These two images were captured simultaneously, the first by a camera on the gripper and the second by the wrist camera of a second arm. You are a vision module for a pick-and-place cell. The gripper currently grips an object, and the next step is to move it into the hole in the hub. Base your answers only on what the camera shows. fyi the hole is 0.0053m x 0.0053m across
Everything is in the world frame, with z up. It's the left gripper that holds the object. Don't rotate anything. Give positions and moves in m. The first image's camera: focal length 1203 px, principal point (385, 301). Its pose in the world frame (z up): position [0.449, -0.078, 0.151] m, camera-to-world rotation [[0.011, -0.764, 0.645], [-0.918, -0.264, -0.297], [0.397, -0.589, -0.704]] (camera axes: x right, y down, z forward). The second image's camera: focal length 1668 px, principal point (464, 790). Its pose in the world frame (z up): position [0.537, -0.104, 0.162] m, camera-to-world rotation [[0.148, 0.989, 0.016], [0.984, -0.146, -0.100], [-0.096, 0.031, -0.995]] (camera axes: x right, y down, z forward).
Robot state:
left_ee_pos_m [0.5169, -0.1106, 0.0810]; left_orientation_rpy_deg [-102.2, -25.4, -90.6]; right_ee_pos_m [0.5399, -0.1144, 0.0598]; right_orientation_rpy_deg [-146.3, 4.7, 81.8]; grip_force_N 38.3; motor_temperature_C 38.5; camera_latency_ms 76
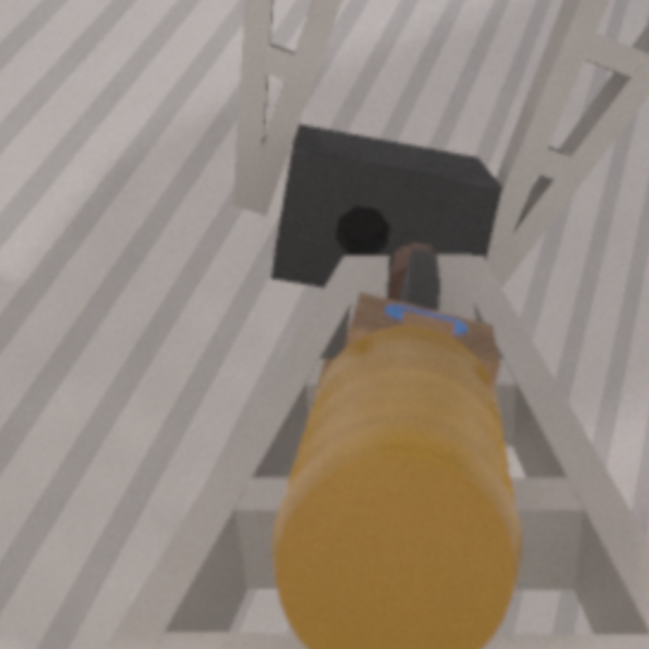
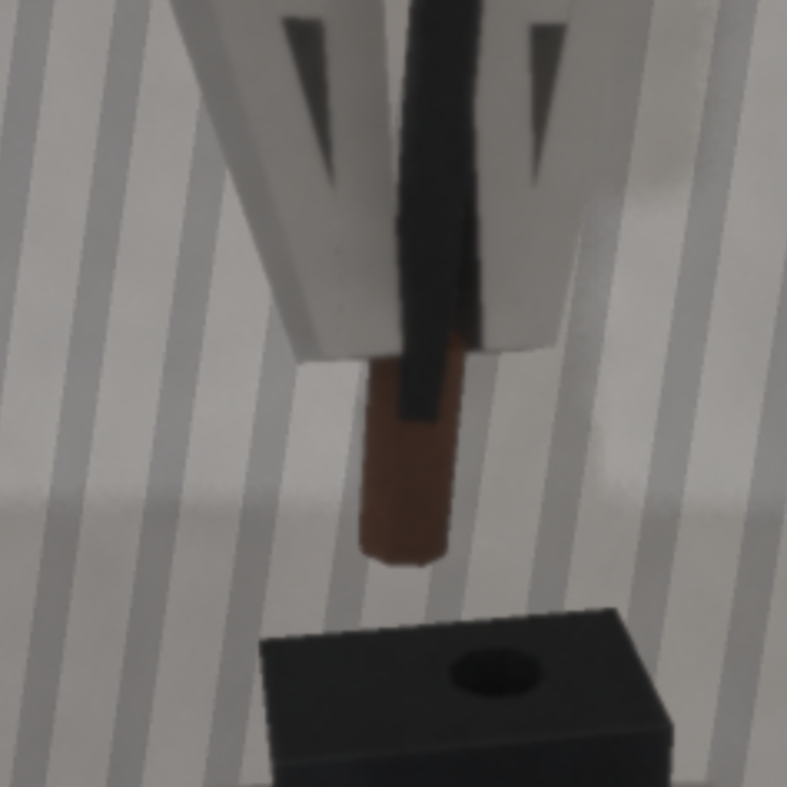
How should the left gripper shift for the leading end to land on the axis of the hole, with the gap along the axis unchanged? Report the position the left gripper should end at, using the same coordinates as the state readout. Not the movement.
[0.5175, -0.1057, 0.0804]
